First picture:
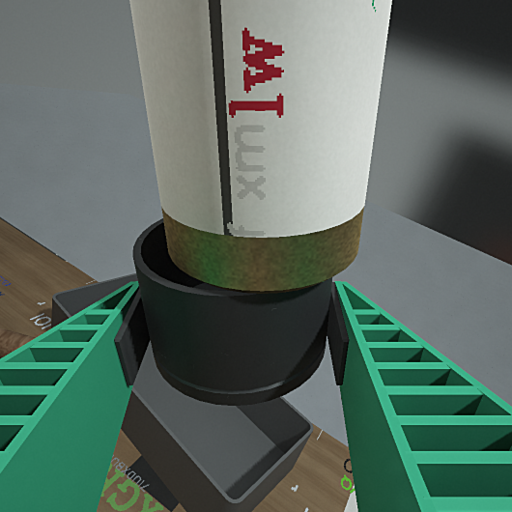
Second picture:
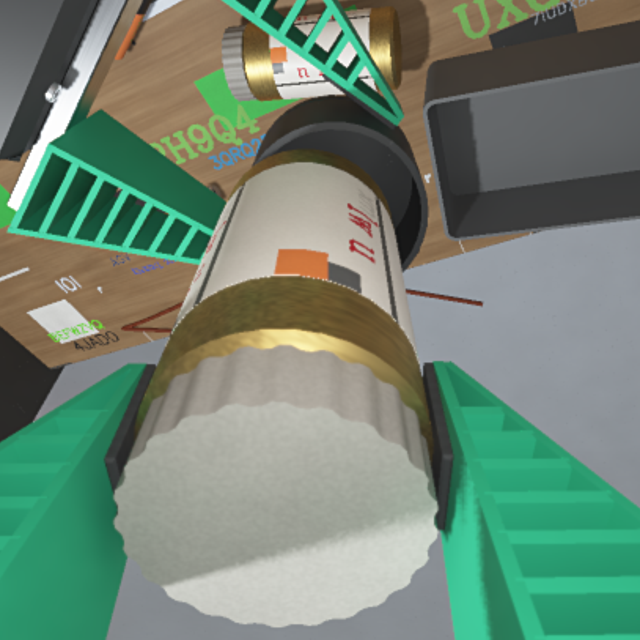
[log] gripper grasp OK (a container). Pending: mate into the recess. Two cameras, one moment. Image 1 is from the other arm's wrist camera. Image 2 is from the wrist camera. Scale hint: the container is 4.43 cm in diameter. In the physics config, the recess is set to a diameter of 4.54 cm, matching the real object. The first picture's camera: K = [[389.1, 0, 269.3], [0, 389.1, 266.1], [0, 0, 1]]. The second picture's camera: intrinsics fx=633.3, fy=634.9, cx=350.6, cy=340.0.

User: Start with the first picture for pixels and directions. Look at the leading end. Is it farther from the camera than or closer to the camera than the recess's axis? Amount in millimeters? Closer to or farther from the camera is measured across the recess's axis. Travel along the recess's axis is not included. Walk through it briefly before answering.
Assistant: The first picture: leading end at [263, 245], recess at [235, 238]
The second picture: leading end at [308, 231], recess at [335, 218]
Let g be the gap along the axis, d the offset away from the first picture's camera, and s the offset to the right in the first picture
s ≈ 6.8 mm
In the first picture it looks -1.8 mm out along the axis: 0.89 g + 0.45 d - 0.02 s = -1.8
In the second picture it looks -7.0 mm across the axis (right is positive): 0.86 d - 0.51 s = -7.0
Solving: g = 0.2 mm, d = -4.1 mm
Final answer: 4.1 mm closer

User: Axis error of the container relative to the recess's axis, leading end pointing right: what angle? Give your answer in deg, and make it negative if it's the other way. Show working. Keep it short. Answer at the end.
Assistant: Leading end at [263, 245]
30 mm back along its center line: [262, 112]
If it were straight, that would be at [262, 112]
The difference has a component of 0.0 px left
At about 5.0 px/mm, that's 0.0 / 5.0 = 0.0 mm
Its rear end leans asin(0.0 / 30) = 0° that way
Final answer: 0
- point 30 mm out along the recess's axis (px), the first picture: [229, 110]
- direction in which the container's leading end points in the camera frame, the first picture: [0.00, 0.86, 0.51]
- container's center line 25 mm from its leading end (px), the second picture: [304, 273]
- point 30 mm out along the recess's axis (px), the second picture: [334, 268]
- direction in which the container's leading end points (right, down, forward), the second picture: [-0.02, -0.53, 0.85]
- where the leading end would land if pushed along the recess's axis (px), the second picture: [308, 230]
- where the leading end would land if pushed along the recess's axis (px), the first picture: [263, 245]

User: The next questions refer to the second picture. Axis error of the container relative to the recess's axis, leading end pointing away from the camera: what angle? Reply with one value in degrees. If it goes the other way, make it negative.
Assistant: 0
